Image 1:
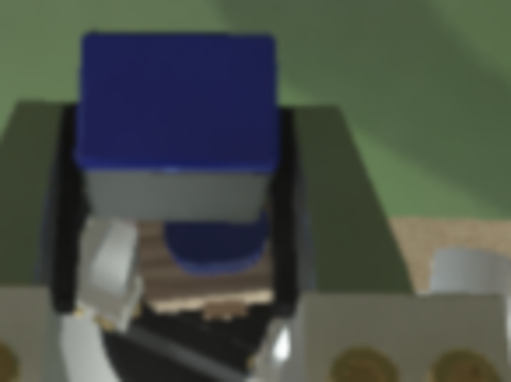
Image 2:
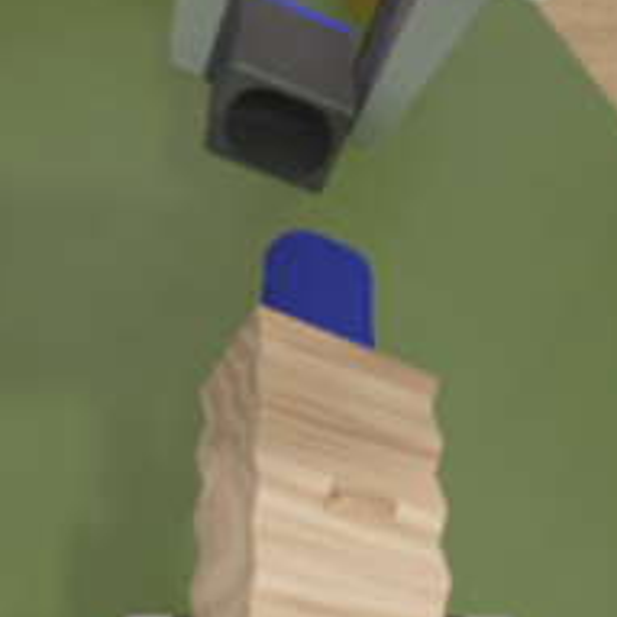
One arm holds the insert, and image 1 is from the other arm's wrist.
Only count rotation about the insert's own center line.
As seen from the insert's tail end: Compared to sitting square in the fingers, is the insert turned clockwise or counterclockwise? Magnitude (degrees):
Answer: 30° clockwise

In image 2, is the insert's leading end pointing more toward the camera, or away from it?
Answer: away

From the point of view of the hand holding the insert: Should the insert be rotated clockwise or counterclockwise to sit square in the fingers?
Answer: counterclockwise

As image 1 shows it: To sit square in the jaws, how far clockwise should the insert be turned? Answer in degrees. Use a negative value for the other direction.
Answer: 30
